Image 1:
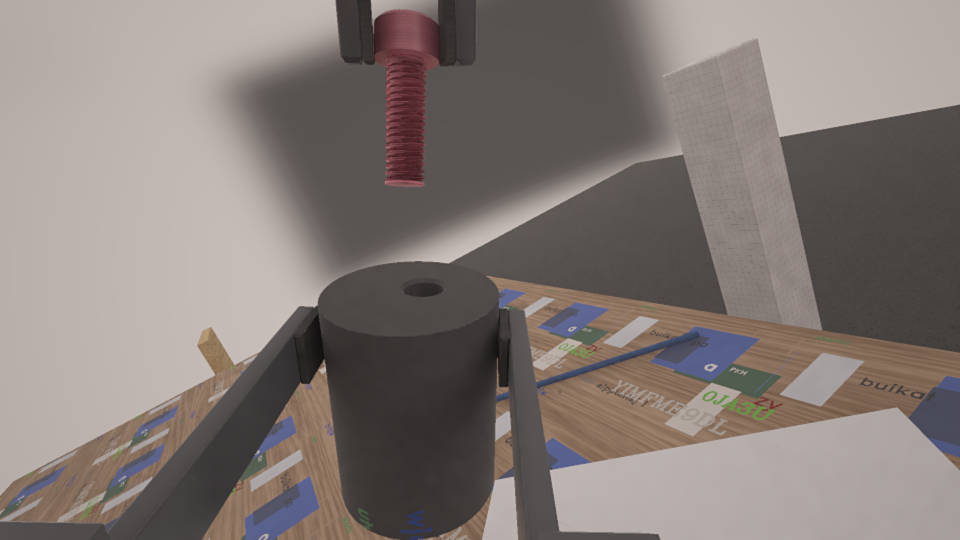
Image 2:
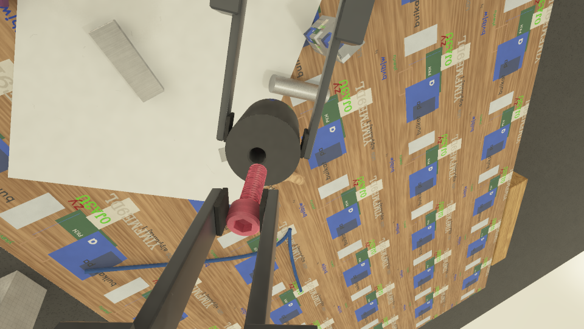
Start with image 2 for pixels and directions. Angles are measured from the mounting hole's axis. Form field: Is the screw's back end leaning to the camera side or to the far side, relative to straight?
The back end leans 16.7° to the far side.
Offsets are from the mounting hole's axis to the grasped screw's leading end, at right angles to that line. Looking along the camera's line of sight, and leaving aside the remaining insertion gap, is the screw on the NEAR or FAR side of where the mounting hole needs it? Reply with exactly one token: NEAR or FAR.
NEAR
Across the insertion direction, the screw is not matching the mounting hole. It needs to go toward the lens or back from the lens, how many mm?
Back from the lens, 3.0 mm.
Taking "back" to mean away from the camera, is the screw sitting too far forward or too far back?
too far forward
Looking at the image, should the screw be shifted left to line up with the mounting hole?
Yes
